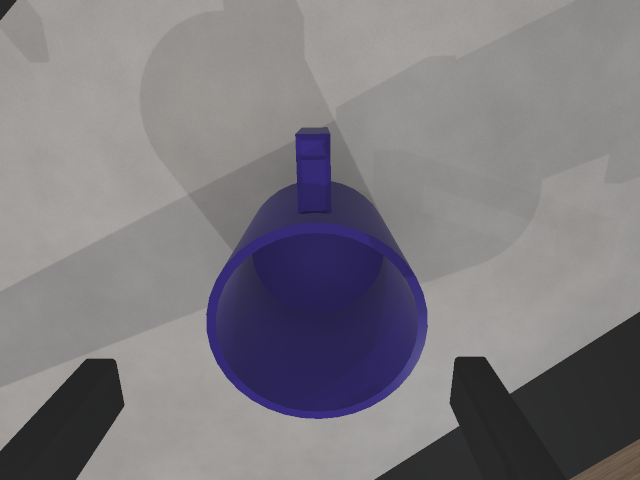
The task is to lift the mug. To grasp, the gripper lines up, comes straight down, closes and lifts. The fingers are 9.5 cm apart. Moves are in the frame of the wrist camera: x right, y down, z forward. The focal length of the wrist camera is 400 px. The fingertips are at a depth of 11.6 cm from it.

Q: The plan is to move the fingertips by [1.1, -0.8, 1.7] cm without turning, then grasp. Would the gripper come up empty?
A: Yes.

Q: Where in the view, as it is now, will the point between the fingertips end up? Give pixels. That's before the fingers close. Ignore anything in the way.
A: [322, 337]

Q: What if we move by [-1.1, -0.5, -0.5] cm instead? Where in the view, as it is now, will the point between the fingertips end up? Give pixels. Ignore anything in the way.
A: [245, 369]

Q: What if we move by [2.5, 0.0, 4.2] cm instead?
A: [357, 342]
